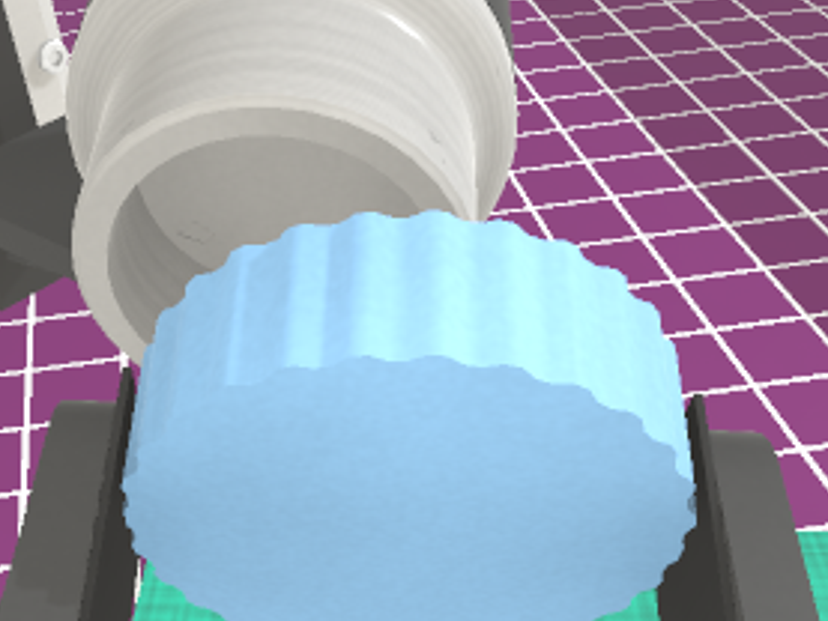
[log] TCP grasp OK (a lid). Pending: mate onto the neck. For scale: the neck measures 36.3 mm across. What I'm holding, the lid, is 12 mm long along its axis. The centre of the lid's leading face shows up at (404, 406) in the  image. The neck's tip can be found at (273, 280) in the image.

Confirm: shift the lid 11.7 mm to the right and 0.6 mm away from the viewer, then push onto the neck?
No. That move goes the wrong way. Tilt the lid's tail end 6° toward the viewer, pivoting on its leading end. Move the lid 11.7 mm to the left and 0.6 mm away from the viewer. Then slide it straight on.
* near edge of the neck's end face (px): (274, 107)
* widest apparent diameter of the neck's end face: 393 px
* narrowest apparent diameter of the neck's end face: 304 px
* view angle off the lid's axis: 53°
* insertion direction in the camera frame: [0.06, -0.78, 0.62]
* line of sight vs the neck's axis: 41°
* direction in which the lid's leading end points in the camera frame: [0.06, -0.85, 0.53]

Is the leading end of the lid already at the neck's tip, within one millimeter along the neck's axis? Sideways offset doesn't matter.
no
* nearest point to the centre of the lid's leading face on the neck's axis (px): (259, 403)
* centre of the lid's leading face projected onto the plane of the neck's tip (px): (405, 282)
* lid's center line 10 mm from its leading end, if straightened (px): (403, 502)
